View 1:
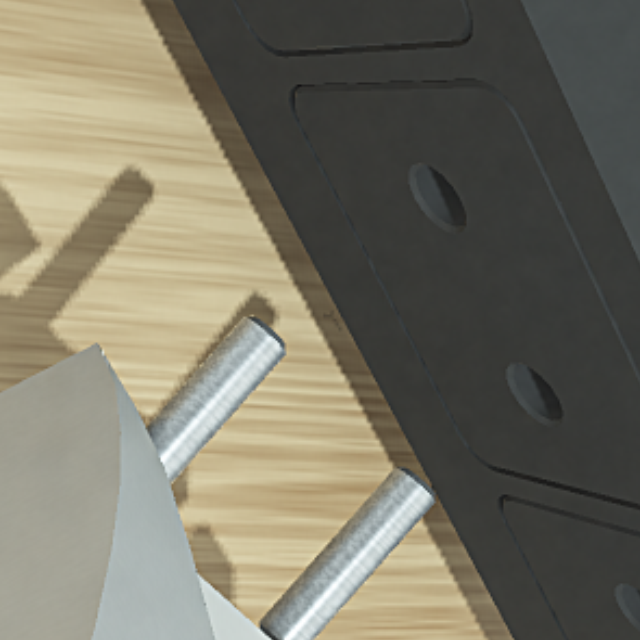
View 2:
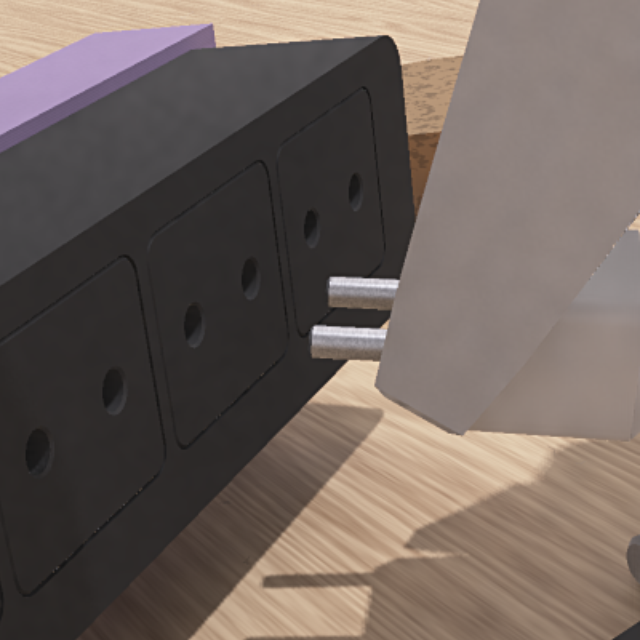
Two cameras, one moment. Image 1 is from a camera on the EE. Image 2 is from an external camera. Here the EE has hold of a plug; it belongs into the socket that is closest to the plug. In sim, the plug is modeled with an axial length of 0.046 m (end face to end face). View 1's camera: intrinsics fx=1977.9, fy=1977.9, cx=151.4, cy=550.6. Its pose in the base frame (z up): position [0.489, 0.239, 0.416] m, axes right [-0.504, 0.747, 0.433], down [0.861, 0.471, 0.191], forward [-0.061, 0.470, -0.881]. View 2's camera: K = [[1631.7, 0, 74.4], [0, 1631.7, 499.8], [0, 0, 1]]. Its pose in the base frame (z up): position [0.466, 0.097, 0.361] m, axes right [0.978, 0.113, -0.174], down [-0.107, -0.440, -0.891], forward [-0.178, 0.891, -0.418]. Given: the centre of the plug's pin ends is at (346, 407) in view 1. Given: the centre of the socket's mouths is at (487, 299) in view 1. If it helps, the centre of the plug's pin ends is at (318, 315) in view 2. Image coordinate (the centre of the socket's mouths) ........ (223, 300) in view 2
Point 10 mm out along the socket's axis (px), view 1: (395, 371)
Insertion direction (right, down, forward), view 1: [0.76, -0.60, 0.25]
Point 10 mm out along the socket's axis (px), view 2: (286, 301)
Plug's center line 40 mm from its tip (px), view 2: (613, 331)
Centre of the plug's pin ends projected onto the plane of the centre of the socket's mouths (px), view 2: (228, 313)
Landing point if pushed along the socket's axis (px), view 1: (475, 306)
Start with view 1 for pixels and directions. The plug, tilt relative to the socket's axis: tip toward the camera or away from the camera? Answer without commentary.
Toward
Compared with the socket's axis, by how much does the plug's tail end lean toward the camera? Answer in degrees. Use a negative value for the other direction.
-14
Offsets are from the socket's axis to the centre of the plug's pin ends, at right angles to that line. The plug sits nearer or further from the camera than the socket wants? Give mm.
Further, 2.5 mm.
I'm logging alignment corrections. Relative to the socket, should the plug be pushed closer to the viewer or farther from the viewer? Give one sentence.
It should be pushed closer to the viewer.
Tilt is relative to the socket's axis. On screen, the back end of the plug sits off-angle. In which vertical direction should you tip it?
Up
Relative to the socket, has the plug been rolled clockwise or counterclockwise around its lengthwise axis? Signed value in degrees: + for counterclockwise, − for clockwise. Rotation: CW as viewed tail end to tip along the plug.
0
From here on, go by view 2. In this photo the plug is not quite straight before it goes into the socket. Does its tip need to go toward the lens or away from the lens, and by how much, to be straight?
Away from the lens, 17°
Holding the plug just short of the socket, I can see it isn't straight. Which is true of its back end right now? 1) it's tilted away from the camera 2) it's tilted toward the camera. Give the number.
1
